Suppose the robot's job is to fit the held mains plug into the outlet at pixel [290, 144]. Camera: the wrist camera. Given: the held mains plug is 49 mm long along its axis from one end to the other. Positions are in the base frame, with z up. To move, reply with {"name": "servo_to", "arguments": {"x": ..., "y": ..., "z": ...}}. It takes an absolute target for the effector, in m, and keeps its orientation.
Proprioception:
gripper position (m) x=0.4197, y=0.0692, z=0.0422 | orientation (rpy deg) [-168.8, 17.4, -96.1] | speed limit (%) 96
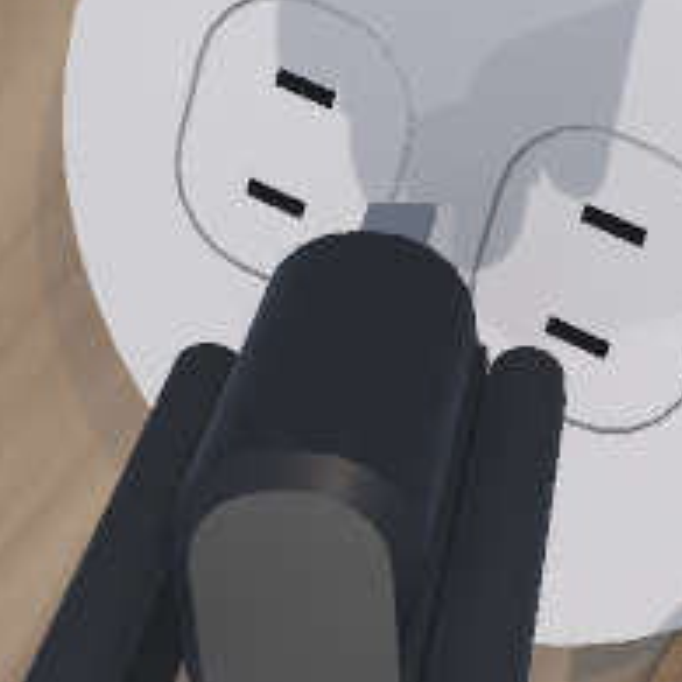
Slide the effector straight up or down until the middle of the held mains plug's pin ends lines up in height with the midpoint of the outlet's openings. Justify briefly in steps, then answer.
Now at x=0.4197, y=0.0692, z=0.0422
Move by x=0.0000, y=0.0000, z=-0.0055
x: 0.4197 + 0.0000 = 0.4197
y: 0.0692 + 0.0000 = 0.0692
z: 0.0422 - 0.0055 = 0.0367
So: {"name": "servo_to", "arguments": {"x": 0.4197, "y": 0.0692, "z": 0.0367}}
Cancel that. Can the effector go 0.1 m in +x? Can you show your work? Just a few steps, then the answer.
Now at x=0.4197, y=0.0692, z=0.0422
Move by x=0.1000, y=0.0000, z=0.0000
x: 0.4197 + 0.1000 = 0.5197
y: 0.0692 + 0.0000 = 0.0692
z: 0.0422 + 0.0000 = 0.0422
So: {"name": "servo_to", "arguments": {"x": 0.5197, "y": 0.0692, "z": 0.0422}}
